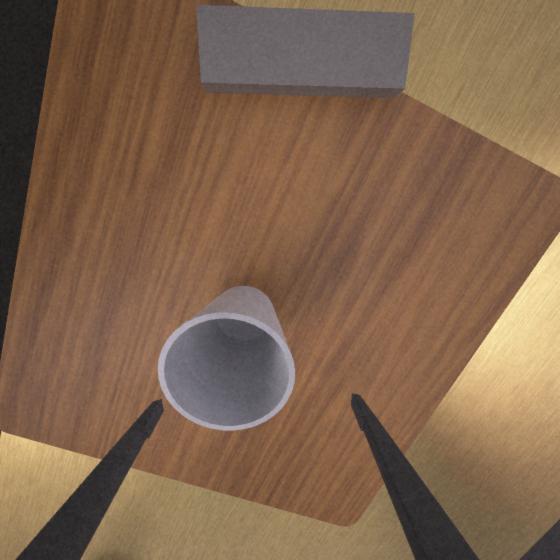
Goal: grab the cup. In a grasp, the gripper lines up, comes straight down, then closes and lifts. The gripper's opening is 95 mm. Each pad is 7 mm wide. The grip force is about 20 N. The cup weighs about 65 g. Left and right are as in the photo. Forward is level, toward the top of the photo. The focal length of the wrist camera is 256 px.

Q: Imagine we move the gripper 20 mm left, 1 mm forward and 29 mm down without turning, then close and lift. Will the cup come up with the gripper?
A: Yes.

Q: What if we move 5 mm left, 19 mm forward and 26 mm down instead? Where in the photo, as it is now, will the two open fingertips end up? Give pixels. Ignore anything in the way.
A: (169, 344) and (333, 339)

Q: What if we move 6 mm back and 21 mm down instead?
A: (179, 387) and (340, 382)

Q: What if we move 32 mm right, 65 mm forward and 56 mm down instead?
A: (236, 257) and (382, 254)

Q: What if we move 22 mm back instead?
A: (168, 440) and (348, 434)
